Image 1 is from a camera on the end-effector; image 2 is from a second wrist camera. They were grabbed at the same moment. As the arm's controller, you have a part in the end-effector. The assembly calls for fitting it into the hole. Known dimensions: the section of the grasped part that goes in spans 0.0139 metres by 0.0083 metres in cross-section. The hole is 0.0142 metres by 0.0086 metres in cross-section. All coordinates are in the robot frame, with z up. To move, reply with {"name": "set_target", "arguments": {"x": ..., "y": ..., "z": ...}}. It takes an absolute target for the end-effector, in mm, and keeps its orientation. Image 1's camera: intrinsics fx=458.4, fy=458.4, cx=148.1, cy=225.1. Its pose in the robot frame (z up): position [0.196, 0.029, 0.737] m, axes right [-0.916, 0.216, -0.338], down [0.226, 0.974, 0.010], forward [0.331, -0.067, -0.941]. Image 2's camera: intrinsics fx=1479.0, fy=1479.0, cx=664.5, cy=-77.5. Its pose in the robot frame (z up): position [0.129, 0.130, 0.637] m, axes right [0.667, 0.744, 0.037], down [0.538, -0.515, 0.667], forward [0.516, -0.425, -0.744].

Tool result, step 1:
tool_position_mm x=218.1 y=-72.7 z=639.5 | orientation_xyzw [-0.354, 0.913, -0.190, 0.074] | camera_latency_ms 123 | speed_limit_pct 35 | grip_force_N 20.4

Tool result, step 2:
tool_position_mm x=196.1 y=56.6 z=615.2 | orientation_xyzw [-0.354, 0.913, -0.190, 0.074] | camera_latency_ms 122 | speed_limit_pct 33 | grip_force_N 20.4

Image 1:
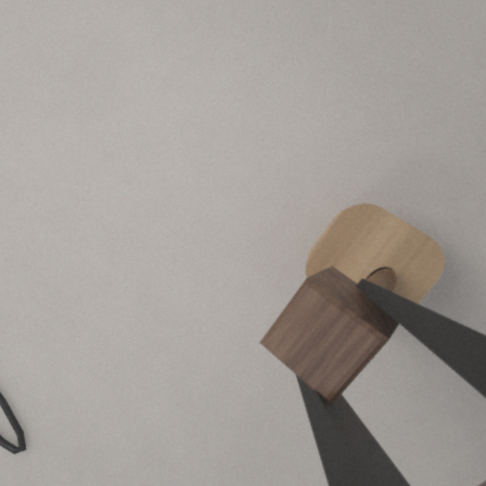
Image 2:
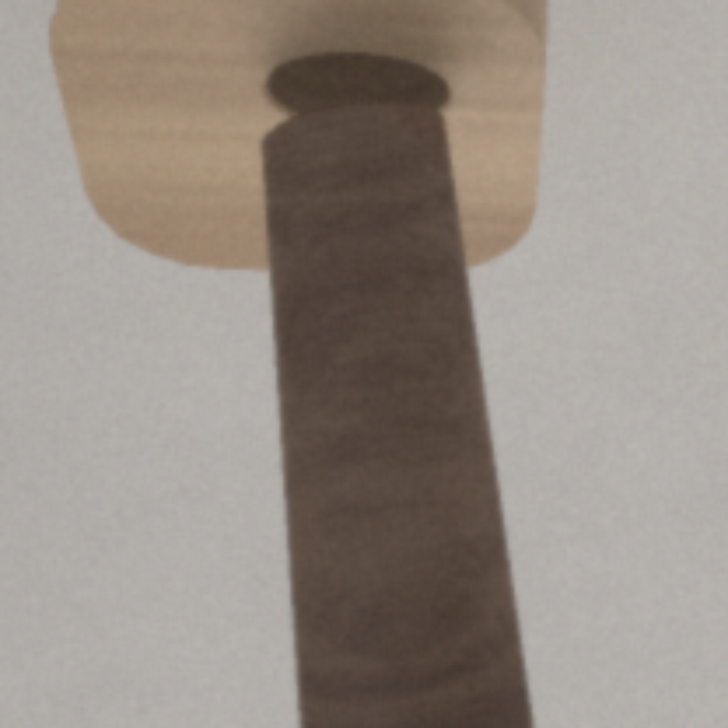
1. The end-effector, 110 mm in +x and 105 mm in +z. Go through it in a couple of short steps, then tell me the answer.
Now at x=196.1 y=56.6 z=615.2
Move by x=110.0 y=0.0 z=105.0
x: 196.1 + 110.0 = 306.1
y: 56.6 + 0.0 = 56.6
z: 615.2 + 105.0 = 720.2
Answer: {"name": "set_target", "arguments": {"x": 306.1, "y": 56.6, "z": 720.2}}
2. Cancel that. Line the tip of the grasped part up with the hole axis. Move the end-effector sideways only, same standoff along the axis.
{"name": "set_target", "arguments": {"x": 196.1, "y": 56.6, "z": 615.2}}
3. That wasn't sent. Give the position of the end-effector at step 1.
x=218.1 y=-72.7 z=639.5
